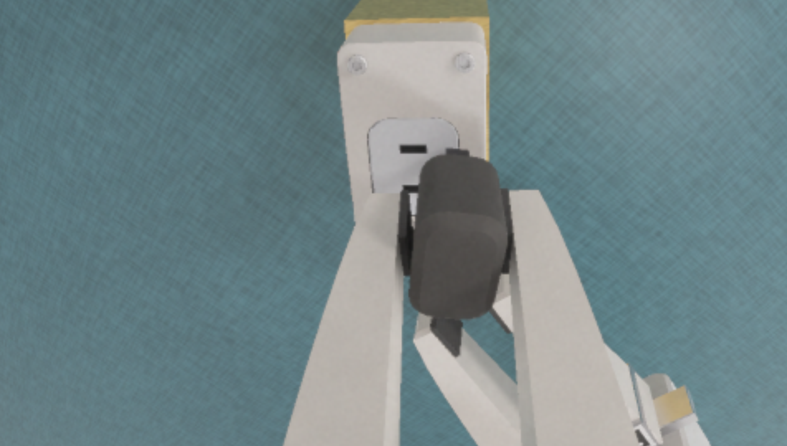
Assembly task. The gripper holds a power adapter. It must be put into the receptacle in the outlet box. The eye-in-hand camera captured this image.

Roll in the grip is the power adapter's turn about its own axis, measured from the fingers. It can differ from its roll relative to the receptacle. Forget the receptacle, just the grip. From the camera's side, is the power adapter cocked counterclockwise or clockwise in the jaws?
clockwise
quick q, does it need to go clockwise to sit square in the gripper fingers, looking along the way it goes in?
no
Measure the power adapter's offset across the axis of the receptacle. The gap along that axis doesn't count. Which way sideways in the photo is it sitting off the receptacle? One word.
right
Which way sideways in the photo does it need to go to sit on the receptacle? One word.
left
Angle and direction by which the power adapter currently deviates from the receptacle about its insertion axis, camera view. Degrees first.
8.2° clockwise
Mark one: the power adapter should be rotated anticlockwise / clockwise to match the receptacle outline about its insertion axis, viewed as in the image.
anticlockwise
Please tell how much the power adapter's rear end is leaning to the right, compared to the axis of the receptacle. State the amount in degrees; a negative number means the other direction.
+1.7
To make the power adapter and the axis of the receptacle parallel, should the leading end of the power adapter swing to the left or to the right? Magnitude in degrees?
Right, 1.7°
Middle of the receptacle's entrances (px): (414, 169)
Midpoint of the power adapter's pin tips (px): (454, 170)
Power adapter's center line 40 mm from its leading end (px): (456, 258)
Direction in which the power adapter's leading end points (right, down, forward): [-0.02, -0.47, 0.88]
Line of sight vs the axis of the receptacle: 29.3°
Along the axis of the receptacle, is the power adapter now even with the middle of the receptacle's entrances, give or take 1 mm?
Yes
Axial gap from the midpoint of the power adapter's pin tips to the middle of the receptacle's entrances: 0.3 mm
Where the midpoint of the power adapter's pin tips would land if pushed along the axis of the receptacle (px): (454, 170)
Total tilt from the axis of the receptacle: 1.7°
